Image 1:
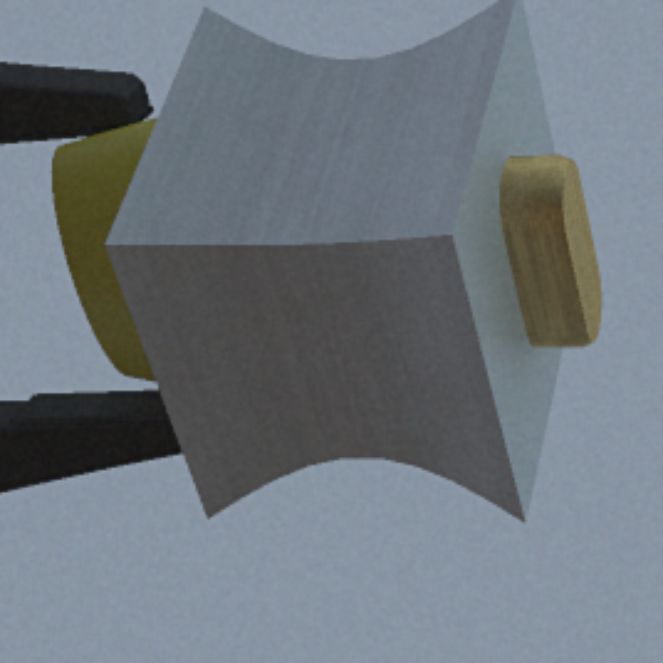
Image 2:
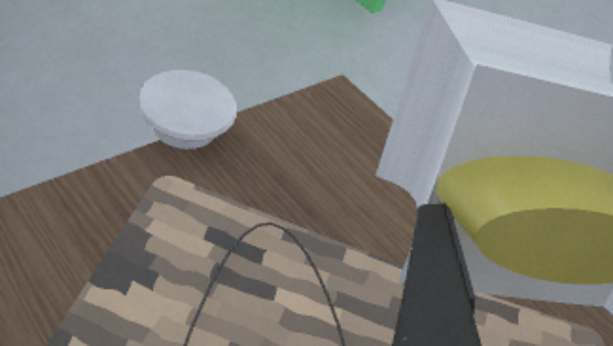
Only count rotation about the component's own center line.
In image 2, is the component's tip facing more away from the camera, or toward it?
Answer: Away
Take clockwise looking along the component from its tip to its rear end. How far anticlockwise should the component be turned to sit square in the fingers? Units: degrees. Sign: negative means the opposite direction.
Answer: -16.8
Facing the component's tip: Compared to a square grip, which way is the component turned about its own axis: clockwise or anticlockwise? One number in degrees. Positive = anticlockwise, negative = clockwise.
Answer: 16.8
